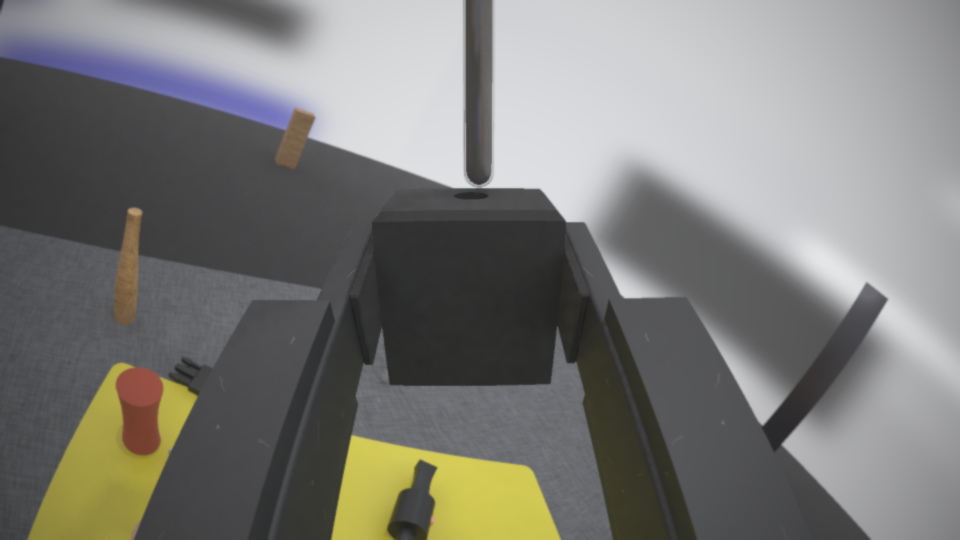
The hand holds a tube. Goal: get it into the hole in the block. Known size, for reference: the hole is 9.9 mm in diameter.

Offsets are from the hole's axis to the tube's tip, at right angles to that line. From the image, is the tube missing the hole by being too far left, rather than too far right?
No
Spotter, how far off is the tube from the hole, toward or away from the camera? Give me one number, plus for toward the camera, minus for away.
-6.0 mm
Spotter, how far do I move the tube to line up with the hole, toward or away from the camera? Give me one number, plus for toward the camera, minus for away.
+6.0 mm
